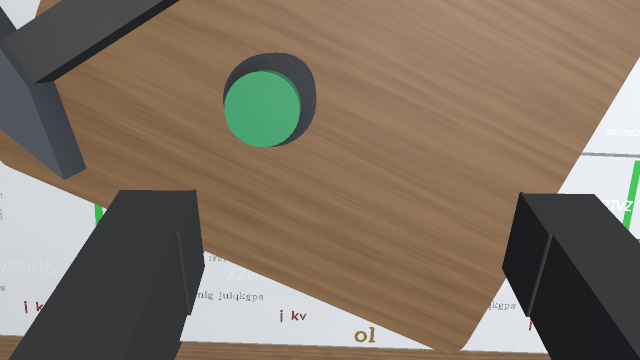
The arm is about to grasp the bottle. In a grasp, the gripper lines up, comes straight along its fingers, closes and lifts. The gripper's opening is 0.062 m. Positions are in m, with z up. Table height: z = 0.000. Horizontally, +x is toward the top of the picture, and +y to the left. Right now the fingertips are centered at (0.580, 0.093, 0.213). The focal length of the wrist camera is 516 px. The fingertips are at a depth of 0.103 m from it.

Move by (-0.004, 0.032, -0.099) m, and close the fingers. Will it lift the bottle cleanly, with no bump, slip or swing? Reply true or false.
false
